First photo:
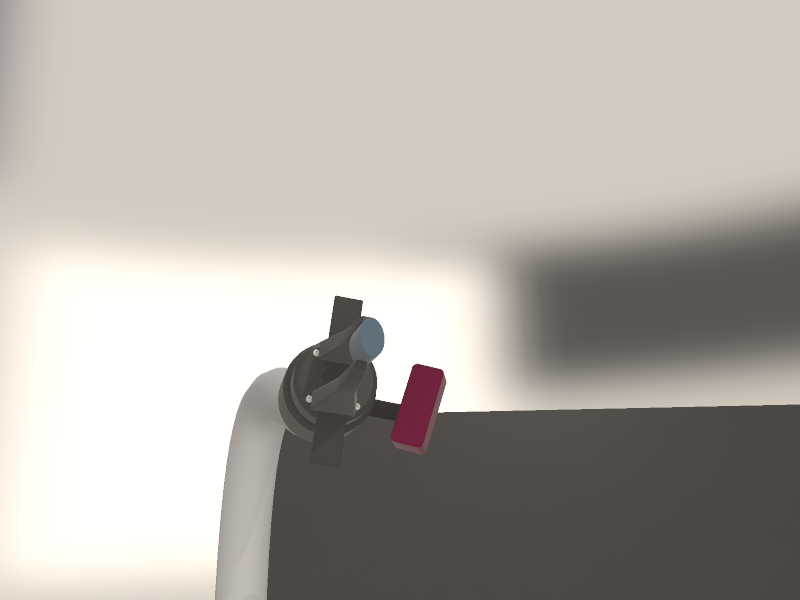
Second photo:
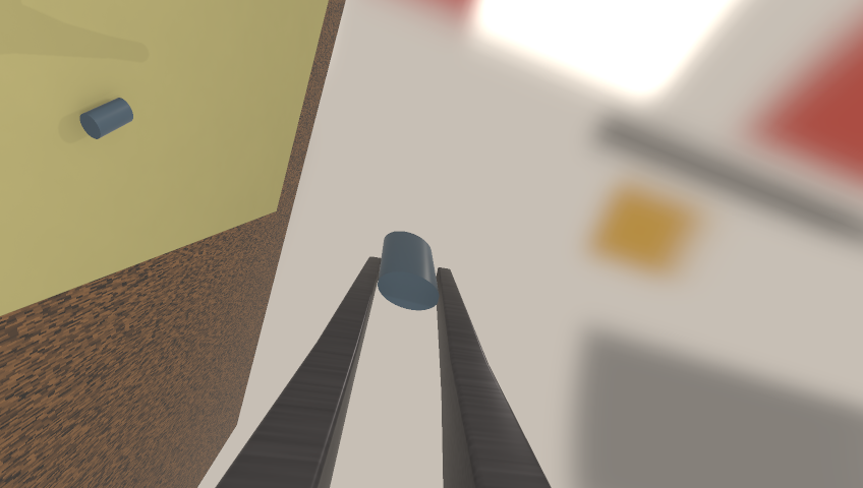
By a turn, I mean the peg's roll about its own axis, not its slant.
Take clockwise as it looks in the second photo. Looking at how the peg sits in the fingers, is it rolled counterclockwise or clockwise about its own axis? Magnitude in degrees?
15 deg clockwise
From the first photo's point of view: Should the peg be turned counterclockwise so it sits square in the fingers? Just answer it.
no
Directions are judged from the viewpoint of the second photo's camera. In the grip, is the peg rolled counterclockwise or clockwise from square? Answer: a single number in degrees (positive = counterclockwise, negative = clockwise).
-15
